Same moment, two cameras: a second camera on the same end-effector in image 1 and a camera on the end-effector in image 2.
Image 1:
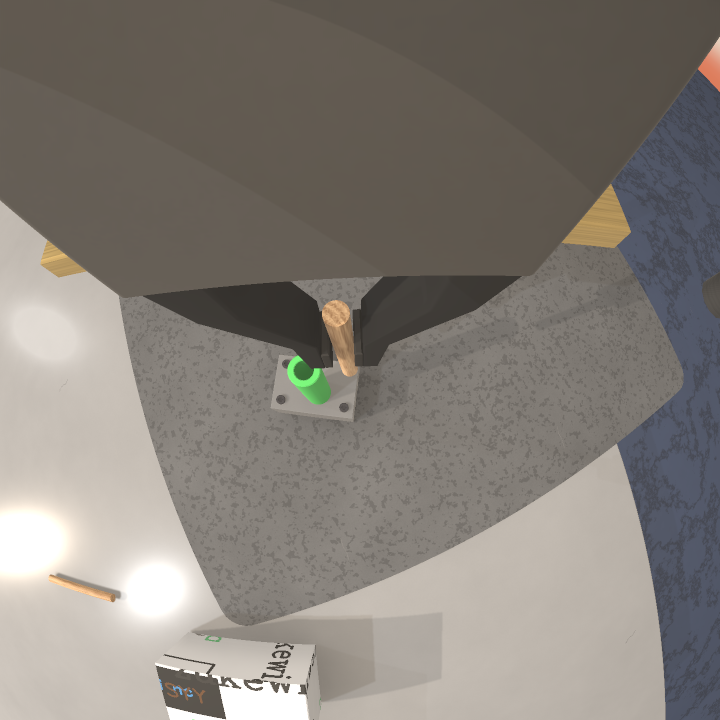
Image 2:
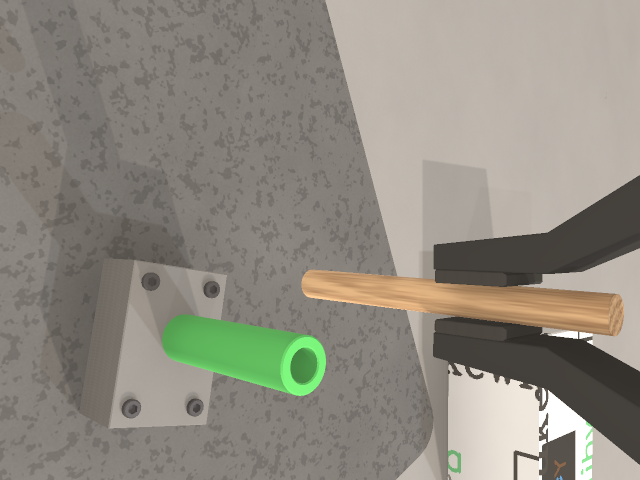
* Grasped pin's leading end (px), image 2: (311, 283)
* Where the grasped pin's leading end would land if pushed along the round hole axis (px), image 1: (349, 369)
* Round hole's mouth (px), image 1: (303, 370)
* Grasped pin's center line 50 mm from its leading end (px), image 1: (341, 334)
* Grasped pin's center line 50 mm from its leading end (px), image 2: (508, 304)
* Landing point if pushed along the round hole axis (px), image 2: (307, 283)
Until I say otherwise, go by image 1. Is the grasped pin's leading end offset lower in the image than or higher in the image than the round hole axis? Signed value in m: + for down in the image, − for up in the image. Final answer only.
0.000
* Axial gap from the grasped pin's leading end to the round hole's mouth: 0.002 m
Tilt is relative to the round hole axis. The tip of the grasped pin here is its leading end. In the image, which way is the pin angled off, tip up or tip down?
Tip up
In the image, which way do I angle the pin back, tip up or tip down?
Tip down
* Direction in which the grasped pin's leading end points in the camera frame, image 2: [-0.70, -0.02, 0.71]
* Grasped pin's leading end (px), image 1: (349, 368)
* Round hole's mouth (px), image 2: (305, 365)
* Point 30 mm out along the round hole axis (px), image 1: (290, 350)
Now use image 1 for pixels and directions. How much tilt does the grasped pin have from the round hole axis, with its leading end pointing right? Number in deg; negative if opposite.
+1
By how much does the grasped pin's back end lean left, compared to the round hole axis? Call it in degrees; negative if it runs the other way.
+1
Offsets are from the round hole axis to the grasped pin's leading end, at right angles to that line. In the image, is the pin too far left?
No
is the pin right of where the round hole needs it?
yes
